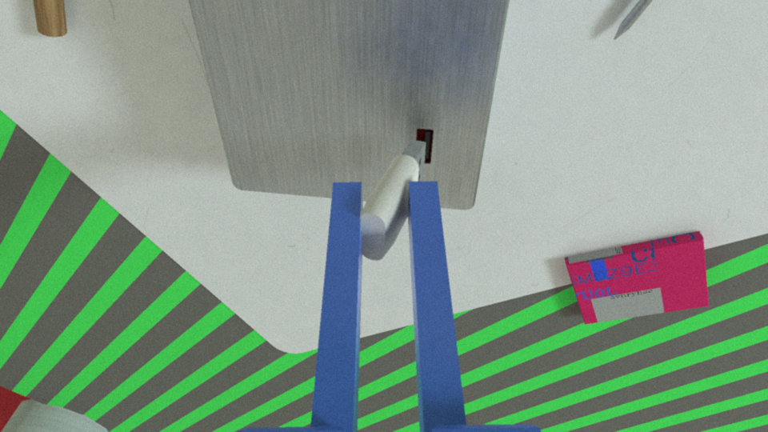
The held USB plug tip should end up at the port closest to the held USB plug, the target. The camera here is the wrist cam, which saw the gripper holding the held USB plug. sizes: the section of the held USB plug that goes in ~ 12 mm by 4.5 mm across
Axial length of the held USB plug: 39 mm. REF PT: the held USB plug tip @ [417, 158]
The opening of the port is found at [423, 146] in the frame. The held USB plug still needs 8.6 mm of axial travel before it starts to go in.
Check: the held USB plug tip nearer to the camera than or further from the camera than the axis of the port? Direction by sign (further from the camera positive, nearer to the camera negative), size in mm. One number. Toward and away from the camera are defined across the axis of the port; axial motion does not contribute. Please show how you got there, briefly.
Tip at [417, 158], port at [423, 146]
Gap along the axis ≈ 8.6 mm
Pushed straight in, it lands at [419, 142]
Its miss has a component of 3.7 px nearer to the camera
Scale that way ≈ 2.75 px/mm
Offset = 3.7 / 2.75 = 1.3 mm
Final answer: -1.3
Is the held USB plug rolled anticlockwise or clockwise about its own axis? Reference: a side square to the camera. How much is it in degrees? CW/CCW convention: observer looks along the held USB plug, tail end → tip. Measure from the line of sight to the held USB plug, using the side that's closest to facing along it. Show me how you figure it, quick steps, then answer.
Across its tip, its midline runs from [409, 157] to [424, 160]
Square to the camera, that would run from [410, 154] to [424, 162]
So it's rolled about 23° anticlockwise
Final answer: Anticlockwise, 23°
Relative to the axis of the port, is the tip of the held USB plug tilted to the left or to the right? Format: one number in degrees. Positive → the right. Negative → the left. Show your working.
Tip at [417, 158]
30 mm back along its center line: [384, 216]
If it were straight, that would be at [408, 229]
The difference has a component of 25.4 px to the left
At about 4.04 px/mm, that's 25.4 / 4.04 = 6.3 mm
Its tail end leans asin(6.3 / 30) = 12° that way, so its tip points to the right
Final answer: +12
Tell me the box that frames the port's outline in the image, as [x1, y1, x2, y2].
[414, 128, 433, 163]
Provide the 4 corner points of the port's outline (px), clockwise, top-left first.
[416, 128], [433, 129], [430, 163], [414, 162]
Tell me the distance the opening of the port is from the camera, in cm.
15.9 cm
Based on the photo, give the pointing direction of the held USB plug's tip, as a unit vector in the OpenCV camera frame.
[0.32, -0.56, 0.76]
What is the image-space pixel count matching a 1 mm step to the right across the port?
3.3
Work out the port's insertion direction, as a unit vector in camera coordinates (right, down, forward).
[0.12, -0.67, 0.74]
